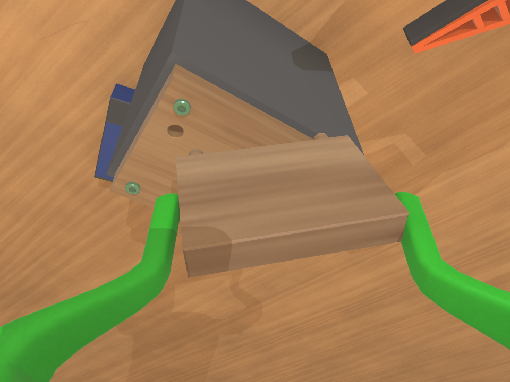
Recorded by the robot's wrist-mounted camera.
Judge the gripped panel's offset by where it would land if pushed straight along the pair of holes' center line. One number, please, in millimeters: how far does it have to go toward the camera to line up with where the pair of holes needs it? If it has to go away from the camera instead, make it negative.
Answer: -7 mm

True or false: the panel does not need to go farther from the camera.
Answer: False
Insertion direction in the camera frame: [-0.04, -0.70, 0.72]

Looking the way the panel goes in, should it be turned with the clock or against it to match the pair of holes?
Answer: With it

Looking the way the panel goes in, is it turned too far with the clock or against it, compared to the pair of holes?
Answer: Against it
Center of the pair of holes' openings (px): (229, 157)
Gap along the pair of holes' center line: 4 mm
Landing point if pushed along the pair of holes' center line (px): (258, 137)
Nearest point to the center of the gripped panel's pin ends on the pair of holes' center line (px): (229, 166)
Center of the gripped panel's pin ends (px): (259, 145)

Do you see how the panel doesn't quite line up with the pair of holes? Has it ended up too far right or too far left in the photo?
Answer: It's ended up too far right.

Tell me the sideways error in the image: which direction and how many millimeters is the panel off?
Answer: Right, 8 mm

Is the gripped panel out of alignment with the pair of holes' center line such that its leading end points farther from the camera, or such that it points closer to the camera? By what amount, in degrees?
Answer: Farther, 8°

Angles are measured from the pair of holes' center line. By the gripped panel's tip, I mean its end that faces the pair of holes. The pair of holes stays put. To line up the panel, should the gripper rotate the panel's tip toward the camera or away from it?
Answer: Rotate the tip 8° toward the camera.
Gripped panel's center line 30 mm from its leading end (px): (287, 214)

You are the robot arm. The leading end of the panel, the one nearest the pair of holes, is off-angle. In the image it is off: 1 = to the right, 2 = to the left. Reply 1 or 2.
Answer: 2

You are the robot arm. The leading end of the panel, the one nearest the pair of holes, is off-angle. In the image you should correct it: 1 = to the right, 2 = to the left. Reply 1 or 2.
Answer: 1
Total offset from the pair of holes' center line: 11 mm
